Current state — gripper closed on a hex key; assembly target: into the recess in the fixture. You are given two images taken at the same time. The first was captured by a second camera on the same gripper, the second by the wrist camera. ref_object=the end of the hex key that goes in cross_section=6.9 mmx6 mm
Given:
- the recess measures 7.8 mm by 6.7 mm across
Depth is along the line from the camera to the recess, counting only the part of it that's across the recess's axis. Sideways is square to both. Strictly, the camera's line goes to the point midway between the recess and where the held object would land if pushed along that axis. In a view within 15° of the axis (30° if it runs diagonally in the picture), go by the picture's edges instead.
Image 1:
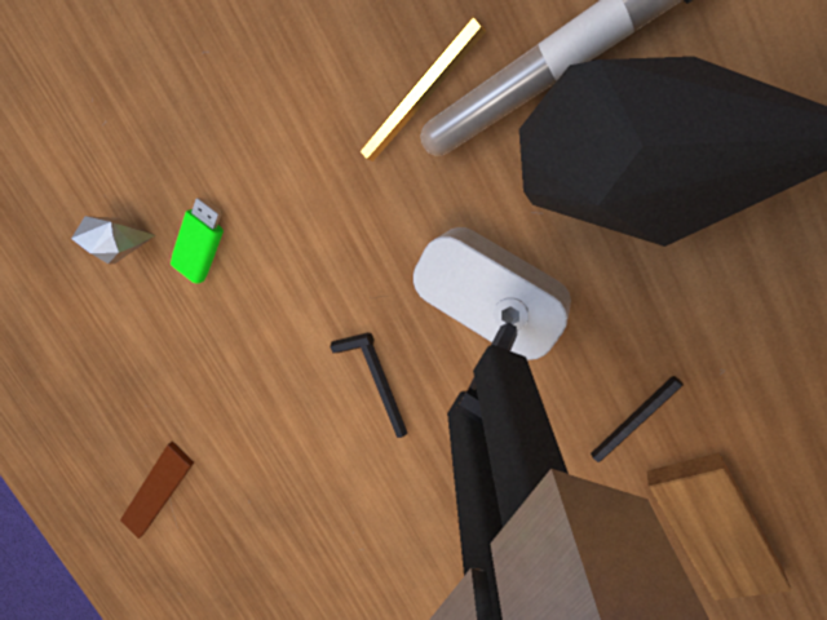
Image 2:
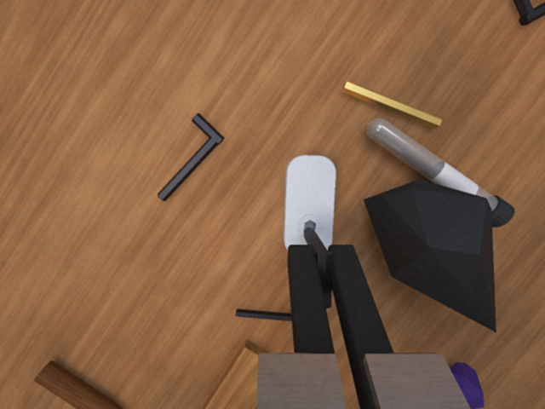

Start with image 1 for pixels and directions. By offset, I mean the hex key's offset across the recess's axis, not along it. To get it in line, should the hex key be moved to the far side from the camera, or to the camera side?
To the camera side, 1.9 mm.
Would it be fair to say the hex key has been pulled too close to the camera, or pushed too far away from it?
pushed
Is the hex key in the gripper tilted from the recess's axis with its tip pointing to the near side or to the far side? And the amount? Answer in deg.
0.5 degrees to the near side
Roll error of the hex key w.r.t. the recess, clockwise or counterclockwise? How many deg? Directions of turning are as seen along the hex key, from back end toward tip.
1.8 degrees counterclockwise
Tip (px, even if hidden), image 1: (509, 330)
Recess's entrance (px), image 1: (510, 316)
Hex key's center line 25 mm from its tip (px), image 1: (495, 360)
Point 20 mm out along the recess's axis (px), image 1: (499, 335)
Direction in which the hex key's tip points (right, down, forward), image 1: [0.36, -0.34, 0.87]
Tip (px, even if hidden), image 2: (308, 232)
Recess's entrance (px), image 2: (309, 226)
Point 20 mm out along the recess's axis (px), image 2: (314, 233)
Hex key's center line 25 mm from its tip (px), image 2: (314, 243)
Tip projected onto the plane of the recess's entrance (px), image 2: (306, 229)
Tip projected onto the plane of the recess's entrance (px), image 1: (513, 322)
